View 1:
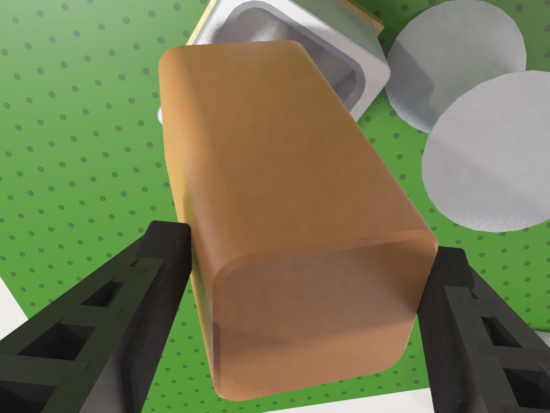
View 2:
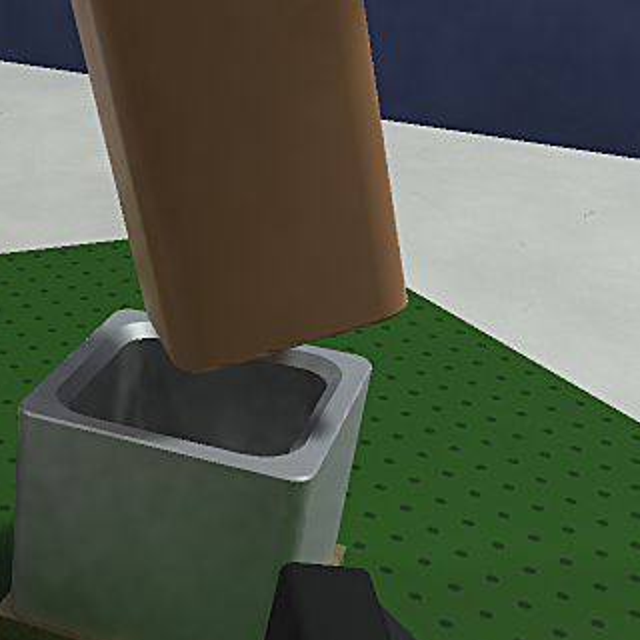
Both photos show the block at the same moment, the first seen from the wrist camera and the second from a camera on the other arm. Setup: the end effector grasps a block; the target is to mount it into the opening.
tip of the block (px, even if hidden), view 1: (233, 108)
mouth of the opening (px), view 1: (271, 96)
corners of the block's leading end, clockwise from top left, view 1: (160, 48), (303, 40), (292, 157), (169, 170)
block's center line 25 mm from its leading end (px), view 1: (260, 173)
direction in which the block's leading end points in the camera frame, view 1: [-0.27, -0.63, 0.73]
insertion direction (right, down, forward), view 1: [0.02, -0.54, 0.84]
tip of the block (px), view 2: (268, 313)
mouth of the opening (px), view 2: (202, 382)
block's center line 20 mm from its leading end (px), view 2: (242, 180)
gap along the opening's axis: 11.7 mm
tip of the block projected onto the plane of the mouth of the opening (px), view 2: (257, 385)
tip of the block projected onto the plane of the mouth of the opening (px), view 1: (237, 89)
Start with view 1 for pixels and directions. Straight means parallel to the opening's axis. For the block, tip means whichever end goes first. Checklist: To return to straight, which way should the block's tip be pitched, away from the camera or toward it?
The tip should be pitched 5° away from the camera.
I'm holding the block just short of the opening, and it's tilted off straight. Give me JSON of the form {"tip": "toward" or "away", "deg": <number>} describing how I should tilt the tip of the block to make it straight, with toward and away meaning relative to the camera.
{"tip": "away", "deg": 5}
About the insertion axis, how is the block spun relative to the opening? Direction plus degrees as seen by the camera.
CCW 30°
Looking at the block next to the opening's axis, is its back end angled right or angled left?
right
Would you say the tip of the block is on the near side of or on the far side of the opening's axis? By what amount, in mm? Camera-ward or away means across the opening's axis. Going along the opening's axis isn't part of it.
0.4 mm to the near side
